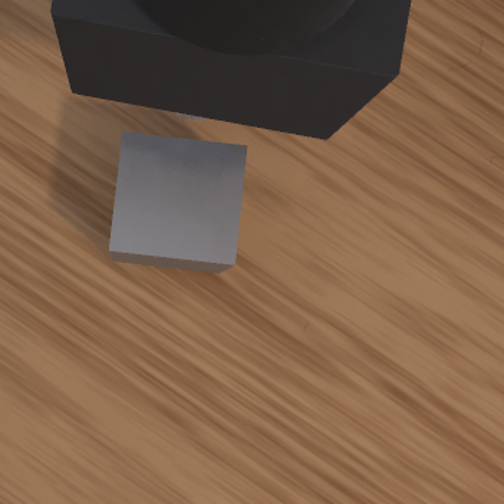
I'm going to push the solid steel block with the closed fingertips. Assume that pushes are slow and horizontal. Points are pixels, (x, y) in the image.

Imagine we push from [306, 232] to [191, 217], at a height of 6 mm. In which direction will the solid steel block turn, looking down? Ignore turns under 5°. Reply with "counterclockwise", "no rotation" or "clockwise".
no rotation
